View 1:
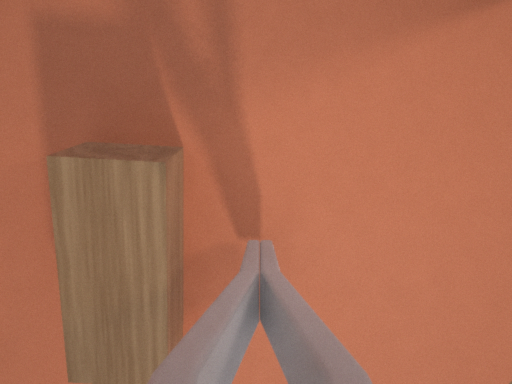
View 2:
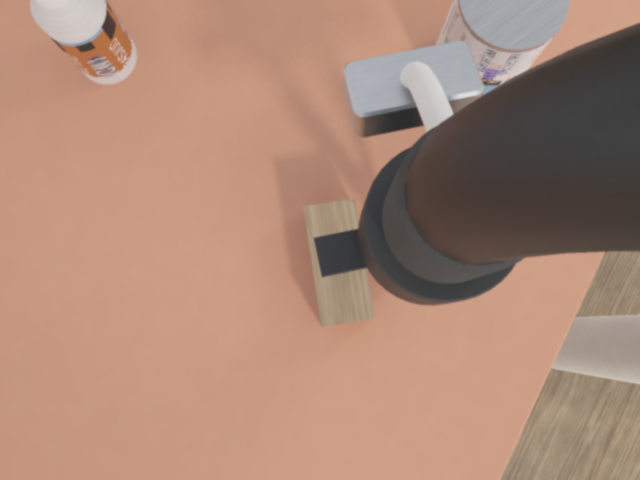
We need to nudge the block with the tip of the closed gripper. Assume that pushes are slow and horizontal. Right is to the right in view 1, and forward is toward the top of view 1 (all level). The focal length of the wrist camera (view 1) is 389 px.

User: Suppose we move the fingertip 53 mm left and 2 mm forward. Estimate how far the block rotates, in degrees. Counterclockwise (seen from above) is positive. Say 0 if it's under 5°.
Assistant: 0

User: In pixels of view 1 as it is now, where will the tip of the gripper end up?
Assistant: [124, 257]

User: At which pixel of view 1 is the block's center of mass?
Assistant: [126, 262]
